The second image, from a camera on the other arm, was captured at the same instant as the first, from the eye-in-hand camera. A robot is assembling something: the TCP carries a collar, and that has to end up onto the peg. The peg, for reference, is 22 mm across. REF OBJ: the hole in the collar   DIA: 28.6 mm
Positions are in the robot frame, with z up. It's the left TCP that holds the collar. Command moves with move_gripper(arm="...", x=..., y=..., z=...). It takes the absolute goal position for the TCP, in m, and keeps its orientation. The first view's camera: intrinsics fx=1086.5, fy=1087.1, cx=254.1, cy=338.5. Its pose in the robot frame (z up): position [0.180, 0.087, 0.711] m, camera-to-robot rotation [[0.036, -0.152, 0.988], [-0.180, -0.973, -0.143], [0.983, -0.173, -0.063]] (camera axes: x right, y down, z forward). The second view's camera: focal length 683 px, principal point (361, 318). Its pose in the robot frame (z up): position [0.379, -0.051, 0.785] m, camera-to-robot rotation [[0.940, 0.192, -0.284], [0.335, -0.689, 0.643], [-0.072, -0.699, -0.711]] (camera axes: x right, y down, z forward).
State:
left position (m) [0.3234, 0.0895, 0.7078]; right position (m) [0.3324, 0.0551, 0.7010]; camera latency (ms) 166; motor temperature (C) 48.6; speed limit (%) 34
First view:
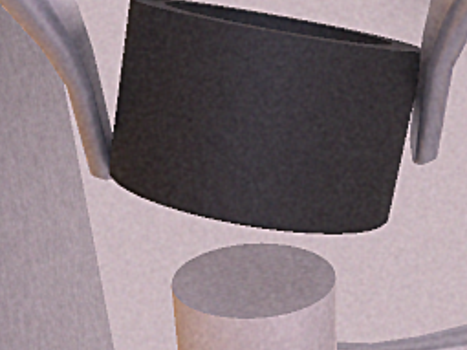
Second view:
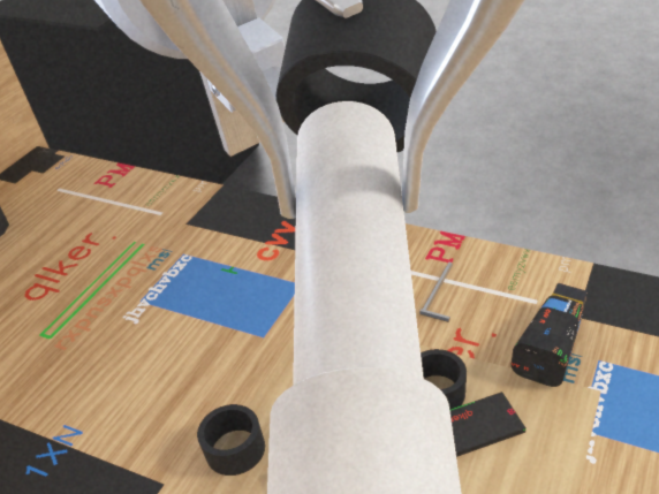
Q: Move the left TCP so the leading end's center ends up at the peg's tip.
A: move_gripper(arm="left", x=0.3257, y=0.0783, z=0.7062)

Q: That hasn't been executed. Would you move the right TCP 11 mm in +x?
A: move_gripper(arm="right", x=0.3434, y=0.0551, z=0.7010)
